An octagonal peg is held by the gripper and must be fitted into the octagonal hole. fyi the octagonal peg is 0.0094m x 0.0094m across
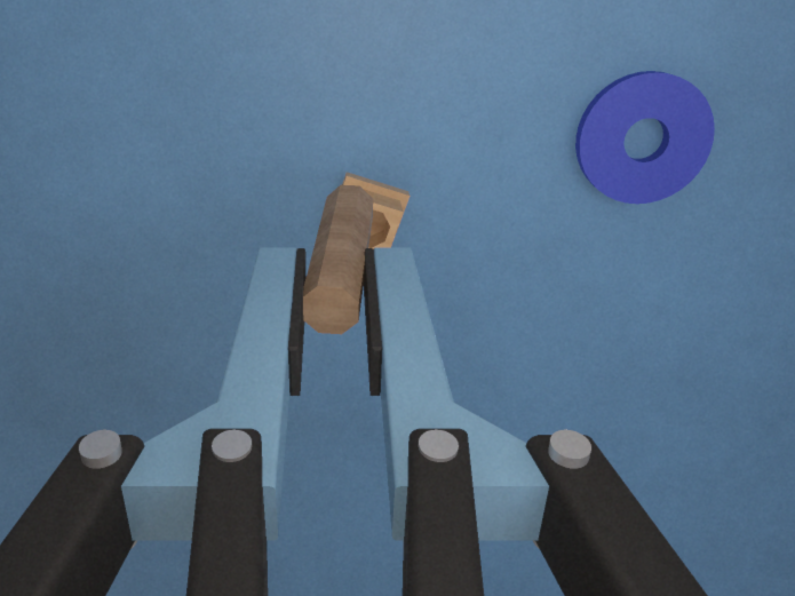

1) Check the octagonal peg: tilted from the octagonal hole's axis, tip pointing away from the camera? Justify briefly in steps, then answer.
Tip at (349, 206)
30 mm back along its center line: (333, 290)
If it were straight, that would be at (351, 261)
The difference has a component of 29.6 px away from the camera
At about 5.57 px/mm, that's 29.6 / 5.57 = 5.3 mm
Its tail end leans asin(5.3 / 30) = 10° that way, so its tip points toward the camera
Answer: No
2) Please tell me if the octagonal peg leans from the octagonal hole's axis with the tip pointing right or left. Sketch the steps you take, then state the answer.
Tip at (349, 206)
30 mm back along its center line: (333, 290)
If it were straight, that would be at (351, 261)
The difference has a component of 20.8 px left
At about 6.04 px/mm, that's 20.8 / 6.04 = 3.4 mm
Its tail end leans asin(3.4 / 30) = 7° that way, so its tip points right
Answer: Right
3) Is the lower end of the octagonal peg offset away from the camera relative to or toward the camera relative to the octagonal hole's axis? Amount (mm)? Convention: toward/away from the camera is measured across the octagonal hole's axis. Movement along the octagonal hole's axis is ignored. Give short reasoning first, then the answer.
Tip at (349, 206), octagonal hole at (368, 228)
Gap along the axis ≈ 34.9 mm
Pushed straight in, it lands at (348, 163)
Its miss has a component of 66.3 px toward the camera
Scale that way ≈ 3.83 px/mm
Offset = 66.3 / 3.83 = 17.3 mm
Answer: Toward, 17.3 mm
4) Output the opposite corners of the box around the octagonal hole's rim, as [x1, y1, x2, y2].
[348, 208, 389, 247]
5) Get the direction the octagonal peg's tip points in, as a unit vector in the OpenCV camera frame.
[0.11, -0.52, 0.85]
